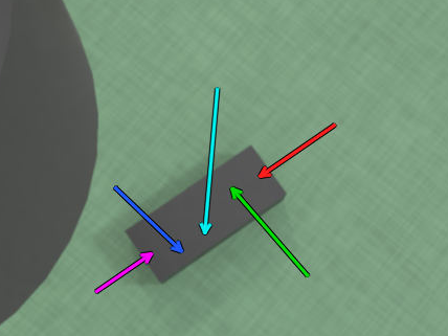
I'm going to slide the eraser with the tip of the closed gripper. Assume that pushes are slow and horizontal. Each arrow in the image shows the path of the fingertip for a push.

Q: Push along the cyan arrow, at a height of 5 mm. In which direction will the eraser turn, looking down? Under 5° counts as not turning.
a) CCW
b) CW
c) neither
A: b
